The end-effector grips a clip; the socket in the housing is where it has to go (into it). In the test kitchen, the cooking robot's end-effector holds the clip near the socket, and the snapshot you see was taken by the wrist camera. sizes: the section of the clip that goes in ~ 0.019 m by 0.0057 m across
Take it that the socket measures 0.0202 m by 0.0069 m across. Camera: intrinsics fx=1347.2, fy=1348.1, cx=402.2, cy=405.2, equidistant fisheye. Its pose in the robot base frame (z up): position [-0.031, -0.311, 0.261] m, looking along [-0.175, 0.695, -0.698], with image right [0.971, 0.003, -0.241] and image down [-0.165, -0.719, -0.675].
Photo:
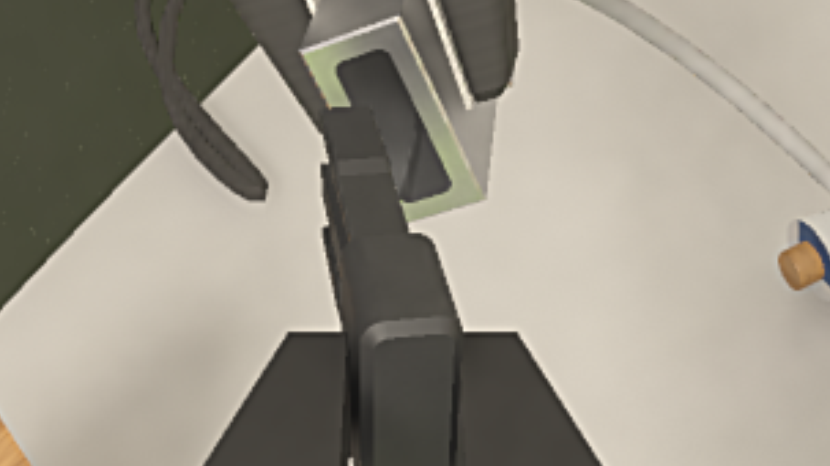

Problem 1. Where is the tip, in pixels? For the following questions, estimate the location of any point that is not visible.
(345, 174)
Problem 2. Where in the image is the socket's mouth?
(394, 128)
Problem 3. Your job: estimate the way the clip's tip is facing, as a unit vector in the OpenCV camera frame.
[-0.16, -0.64, 0.75]
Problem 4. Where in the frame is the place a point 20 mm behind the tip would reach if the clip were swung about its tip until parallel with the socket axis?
(317, 278)
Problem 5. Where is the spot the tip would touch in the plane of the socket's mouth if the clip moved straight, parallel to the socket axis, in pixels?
(355, 141)
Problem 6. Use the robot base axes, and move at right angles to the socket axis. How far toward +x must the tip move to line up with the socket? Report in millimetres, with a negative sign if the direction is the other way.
5.0
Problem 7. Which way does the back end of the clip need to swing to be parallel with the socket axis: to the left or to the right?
left
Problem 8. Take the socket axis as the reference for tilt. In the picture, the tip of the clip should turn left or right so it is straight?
right
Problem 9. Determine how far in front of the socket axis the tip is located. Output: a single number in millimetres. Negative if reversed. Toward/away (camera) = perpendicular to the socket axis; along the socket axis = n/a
-3.0
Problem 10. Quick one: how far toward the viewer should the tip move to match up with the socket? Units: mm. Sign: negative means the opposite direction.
3.0
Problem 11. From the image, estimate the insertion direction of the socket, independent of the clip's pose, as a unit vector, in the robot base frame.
[0.09, 0.99, -0.10]
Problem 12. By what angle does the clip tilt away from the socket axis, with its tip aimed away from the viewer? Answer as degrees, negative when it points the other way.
5
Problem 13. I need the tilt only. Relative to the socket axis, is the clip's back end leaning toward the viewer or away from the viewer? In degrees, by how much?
5° toward
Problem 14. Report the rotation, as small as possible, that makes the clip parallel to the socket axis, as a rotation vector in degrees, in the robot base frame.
[-3, -1, -15]
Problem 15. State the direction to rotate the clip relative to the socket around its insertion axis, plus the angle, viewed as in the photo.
counterclockwise, 24°
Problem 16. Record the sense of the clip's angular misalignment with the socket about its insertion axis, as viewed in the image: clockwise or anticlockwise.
clockwise
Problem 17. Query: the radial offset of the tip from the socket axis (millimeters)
5.0
